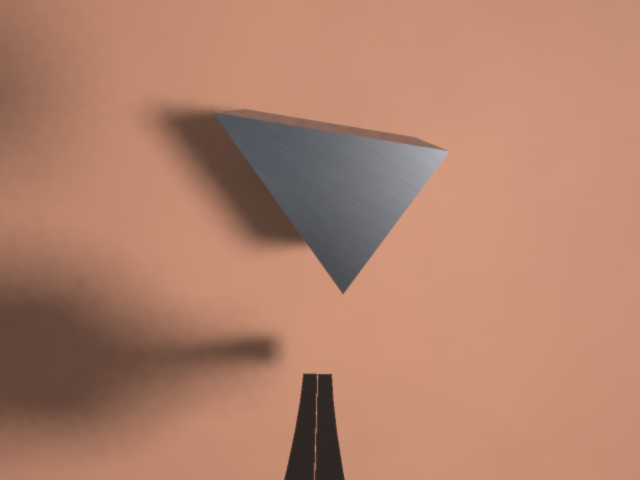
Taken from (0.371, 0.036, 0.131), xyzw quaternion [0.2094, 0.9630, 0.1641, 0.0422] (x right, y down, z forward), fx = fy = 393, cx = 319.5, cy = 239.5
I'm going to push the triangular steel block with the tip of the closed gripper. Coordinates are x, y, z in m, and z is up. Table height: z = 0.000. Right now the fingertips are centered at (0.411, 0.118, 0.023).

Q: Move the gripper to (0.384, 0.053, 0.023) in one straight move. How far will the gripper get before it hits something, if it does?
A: About 0.042 m

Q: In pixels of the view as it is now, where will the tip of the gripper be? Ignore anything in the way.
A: (306, 179)

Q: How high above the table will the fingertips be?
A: 0.023 m

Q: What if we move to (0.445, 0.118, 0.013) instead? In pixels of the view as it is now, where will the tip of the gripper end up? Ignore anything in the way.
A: (235, 399)

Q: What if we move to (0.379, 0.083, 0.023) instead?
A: (365, 265)

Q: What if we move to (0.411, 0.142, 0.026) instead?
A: (346, 446)

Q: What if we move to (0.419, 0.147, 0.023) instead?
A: (330, 454)
